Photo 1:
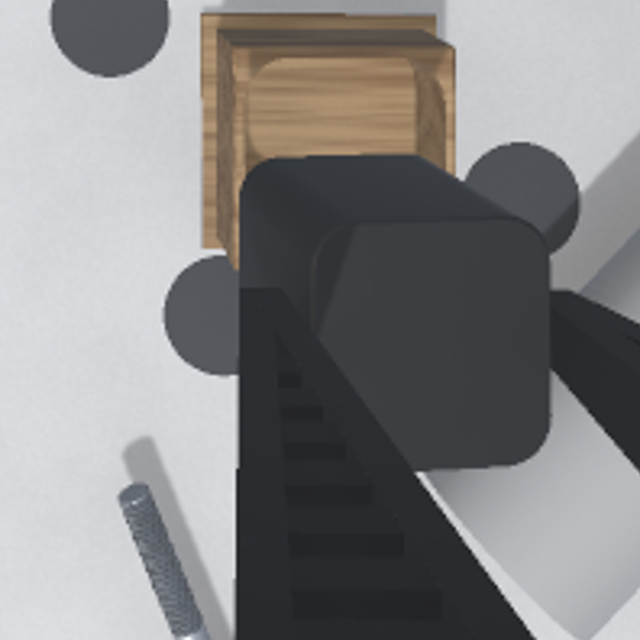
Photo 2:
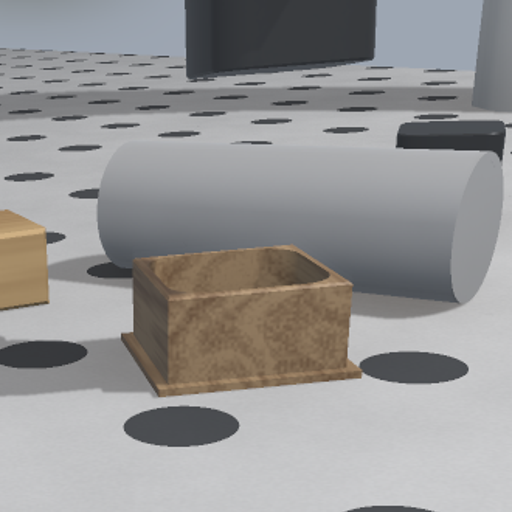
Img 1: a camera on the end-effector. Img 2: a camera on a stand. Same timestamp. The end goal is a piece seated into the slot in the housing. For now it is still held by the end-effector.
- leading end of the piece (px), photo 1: (341, 261)
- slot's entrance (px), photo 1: (345, 158)
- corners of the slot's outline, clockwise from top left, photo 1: (244, 57), (445, 58), (446, 260), (245, 259)
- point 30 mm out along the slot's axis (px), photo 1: (415, 230)
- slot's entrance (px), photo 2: (235, 269)
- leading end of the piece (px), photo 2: (276, 69)
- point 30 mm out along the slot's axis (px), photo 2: (240, 78)
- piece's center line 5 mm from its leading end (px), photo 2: (276, 33)
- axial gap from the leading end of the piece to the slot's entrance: 31.6 mm
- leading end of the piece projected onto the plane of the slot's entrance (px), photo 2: (267, 279)
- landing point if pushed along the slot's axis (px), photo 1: (280, 180)
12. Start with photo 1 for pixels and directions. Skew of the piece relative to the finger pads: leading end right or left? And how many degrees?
7° left
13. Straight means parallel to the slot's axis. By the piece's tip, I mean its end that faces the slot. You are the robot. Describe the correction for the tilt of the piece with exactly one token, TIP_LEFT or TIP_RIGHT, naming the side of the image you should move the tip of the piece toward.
TIP_RIGHT
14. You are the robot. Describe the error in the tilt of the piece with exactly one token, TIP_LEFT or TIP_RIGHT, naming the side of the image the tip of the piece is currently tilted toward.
TIP_LEFT
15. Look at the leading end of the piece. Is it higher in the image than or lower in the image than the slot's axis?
lower
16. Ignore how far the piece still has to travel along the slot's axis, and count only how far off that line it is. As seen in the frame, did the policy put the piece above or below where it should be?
Below
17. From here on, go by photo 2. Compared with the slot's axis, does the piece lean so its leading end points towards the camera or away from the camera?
towards
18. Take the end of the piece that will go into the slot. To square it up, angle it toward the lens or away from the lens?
Away from the lens
